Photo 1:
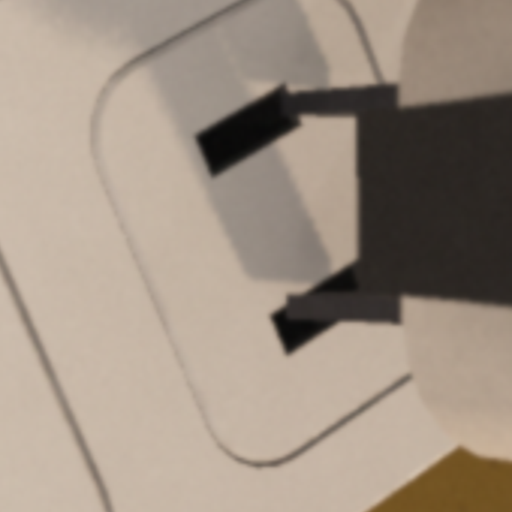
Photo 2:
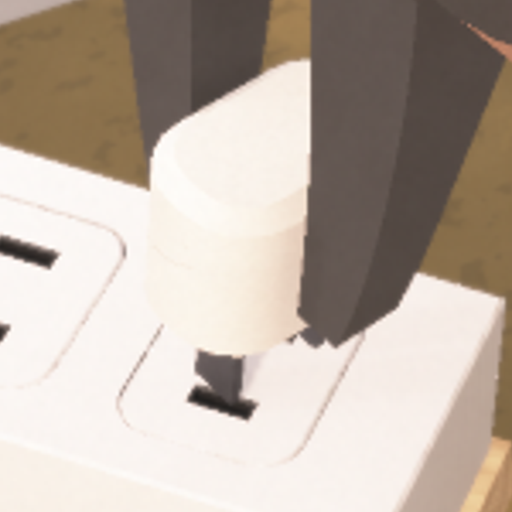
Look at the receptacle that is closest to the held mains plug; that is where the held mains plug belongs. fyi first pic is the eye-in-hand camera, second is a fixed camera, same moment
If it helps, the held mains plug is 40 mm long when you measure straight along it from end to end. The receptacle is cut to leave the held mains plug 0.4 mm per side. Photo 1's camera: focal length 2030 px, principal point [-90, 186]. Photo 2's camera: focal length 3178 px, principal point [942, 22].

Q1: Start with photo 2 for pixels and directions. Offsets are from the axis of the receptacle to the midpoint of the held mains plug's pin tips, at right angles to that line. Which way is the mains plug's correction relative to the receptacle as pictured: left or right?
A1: Left
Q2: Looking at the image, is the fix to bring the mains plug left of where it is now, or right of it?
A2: The fix is to bring it left.
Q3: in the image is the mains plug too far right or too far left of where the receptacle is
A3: too far right
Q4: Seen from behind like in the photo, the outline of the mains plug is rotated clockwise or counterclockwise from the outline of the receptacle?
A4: clockwise
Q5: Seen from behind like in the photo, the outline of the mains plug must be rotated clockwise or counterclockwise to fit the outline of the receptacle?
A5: counterclockwise
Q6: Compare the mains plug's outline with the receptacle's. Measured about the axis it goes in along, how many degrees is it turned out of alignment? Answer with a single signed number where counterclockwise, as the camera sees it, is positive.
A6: -26 degrees
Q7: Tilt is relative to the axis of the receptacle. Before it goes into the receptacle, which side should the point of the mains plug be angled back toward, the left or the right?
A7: It should be angled back toward the right.
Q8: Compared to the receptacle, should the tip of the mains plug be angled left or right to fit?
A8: Right.
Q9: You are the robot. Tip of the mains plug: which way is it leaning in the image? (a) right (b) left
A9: b
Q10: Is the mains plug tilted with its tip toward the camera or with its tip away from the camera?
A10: It's tilted 3° with its tip away from the camera.
